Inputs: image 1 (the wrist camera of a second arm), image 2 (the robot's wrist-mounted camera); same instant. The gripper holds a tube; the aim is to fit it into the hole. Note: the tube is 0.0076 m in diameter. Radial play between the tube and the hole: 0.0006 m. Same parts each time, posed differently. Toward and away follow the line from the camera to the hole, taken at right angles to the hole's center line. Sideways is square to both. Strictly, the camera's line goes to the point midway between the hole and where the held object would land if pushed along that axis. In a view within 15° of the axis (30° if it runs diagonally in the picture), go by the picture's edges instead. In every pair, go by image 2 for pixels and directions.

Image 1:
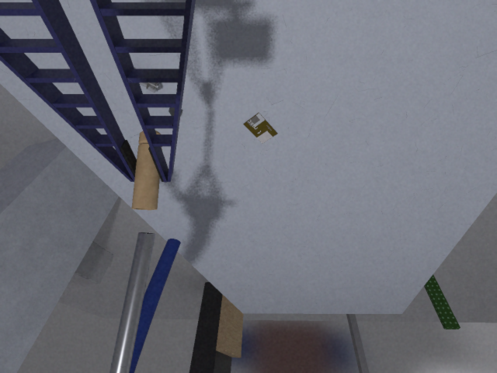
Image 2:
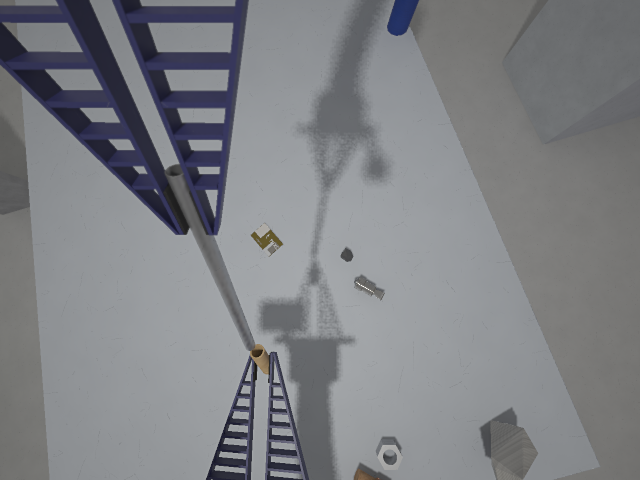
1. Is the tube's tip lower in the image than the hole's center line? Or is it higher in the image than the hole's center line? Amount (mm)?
Higher, 0.2 mm
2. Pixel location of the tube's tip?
[250, 345]
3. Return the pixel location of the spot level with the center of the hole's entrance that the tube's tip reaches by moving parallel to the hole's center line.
[254, 351]

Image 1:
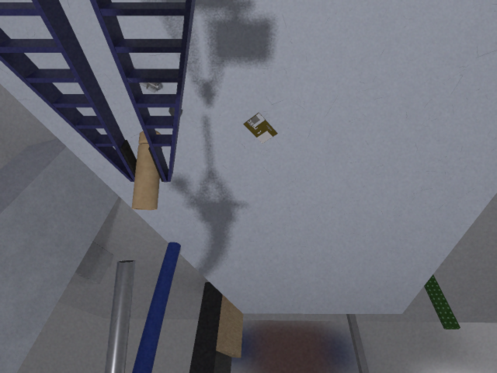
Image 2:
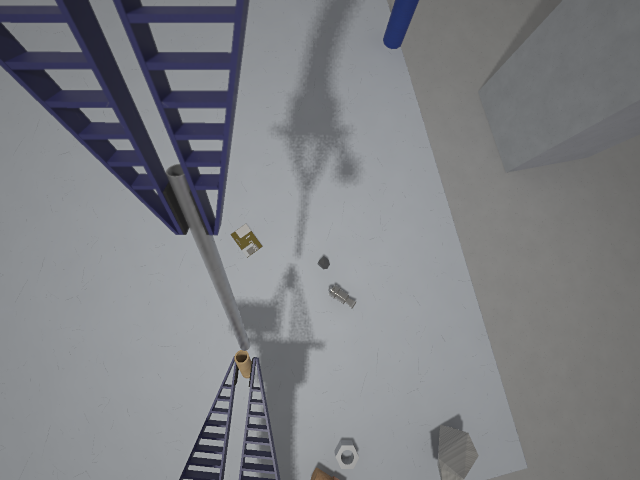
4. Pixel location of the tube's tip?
[245, 345]
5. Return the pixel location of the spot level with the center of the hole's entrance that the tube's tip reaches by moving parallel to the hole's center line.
[249, 356]

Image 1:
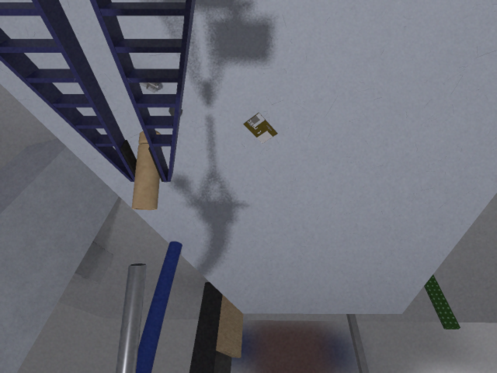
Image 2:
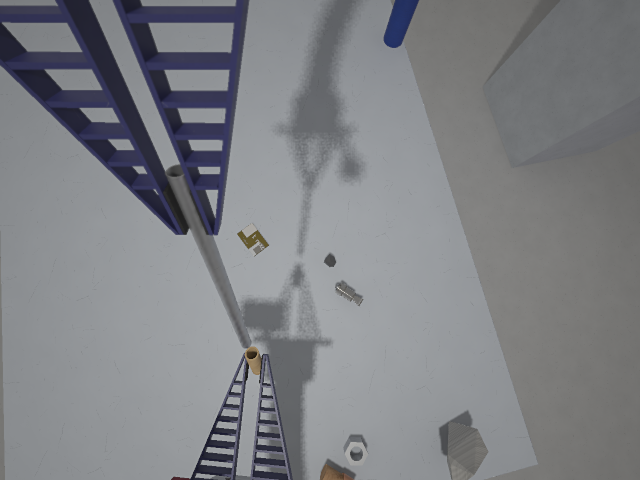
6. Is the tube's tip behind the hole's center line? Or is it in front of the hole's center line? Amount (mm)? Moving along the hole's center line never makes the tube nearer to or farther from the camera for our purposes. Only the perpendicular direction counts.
In front, 1.2 mm
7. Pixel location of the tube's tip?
[246, 343]
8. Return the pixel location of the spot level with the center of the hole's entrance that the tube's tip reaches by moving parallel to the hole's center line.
[251, 355]

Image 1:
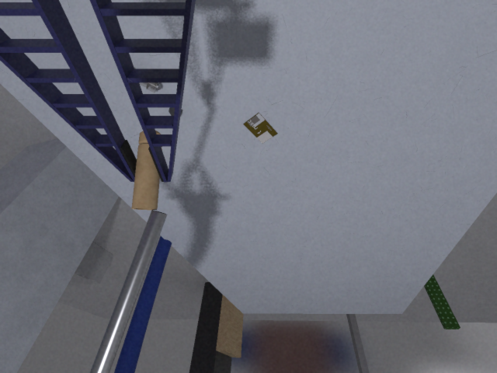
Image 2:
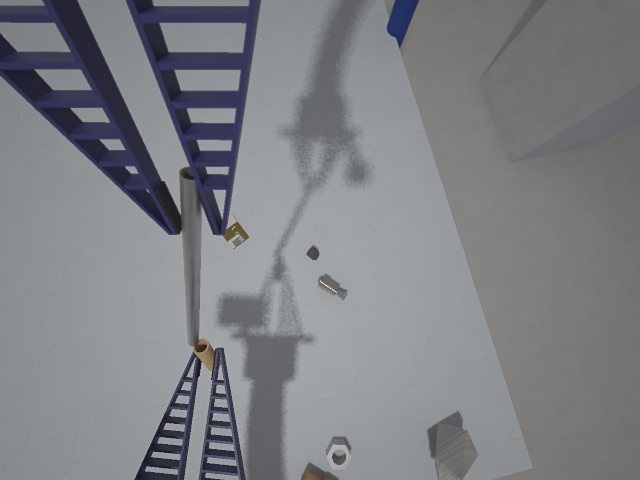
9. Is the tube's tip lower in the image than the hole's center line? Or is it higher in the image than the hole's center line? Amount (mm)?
Higher, 3.3 mm
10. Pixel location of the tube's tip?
[193, 341]
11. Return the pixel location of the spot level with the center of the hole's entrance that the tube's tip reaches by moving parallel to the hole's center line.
[193, 341]

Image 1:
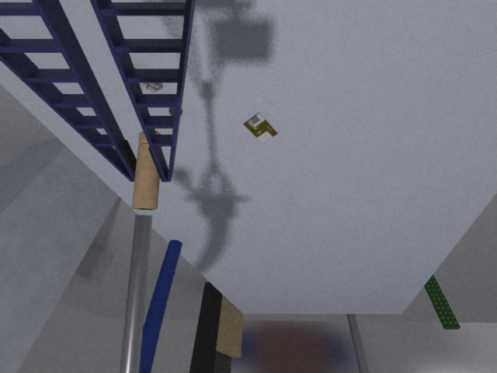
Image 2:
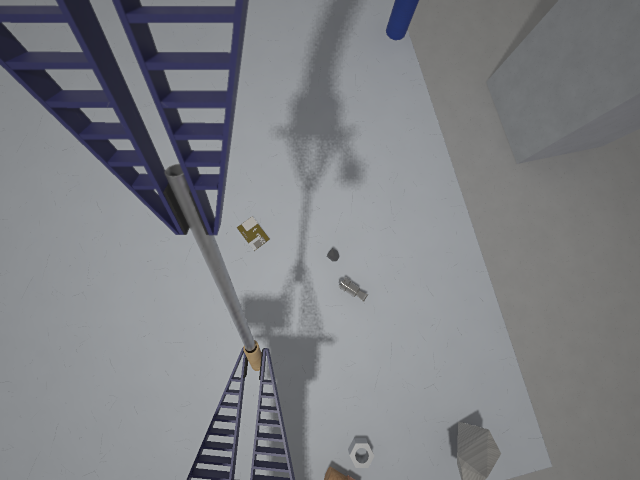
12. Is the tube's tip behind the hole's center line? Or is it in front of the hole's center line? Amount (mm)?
0.0 mm
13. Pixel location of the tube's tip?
[250, 345]
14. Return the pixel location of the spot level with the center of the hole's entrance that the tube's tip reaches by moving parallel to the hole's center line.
[250, 347]

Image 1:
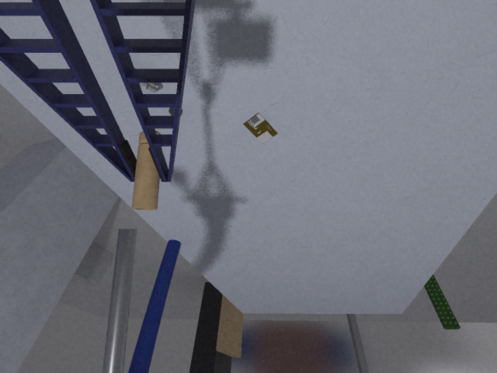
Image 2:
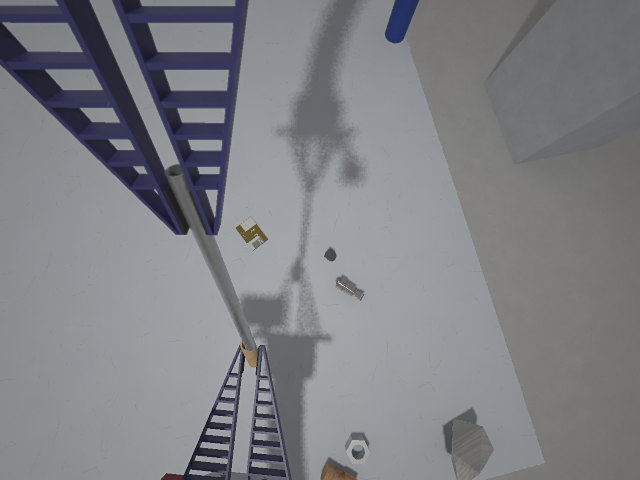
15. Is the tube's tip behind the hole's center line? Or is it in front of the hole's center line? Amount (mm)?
In front, 6.3 mm
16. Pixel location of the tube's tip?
[250, 345]
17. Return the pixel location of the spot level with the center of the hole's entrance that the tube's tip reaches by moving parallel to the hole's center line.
[252, 350]
